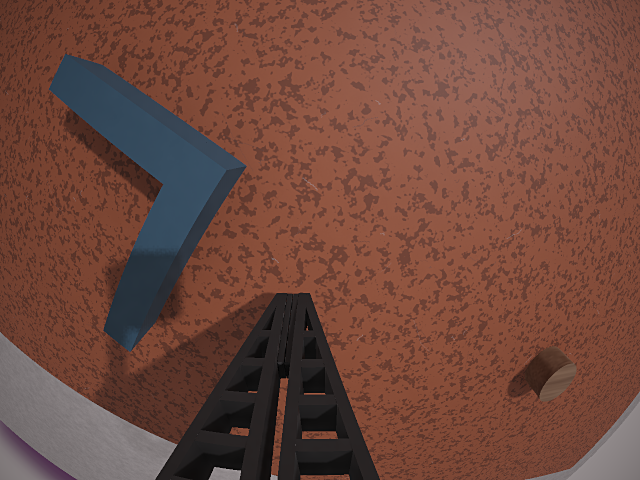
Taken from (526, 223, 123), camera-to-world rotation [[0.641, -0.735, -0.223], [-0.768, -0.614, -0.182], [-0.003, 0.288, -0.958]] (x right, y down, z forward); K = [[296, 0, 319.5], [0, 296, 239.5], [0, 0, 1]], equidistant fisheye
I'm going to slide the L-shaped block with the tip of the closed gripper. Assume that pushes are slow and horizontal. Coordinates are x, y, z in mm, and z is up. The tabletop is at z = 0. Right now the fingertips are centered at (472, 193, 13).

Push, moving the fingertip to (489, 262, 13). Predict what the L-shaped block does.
It slides, and turns counterclockwise by about 15° (seen from above).

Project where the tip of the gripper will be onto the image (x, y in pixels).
(186, 167)
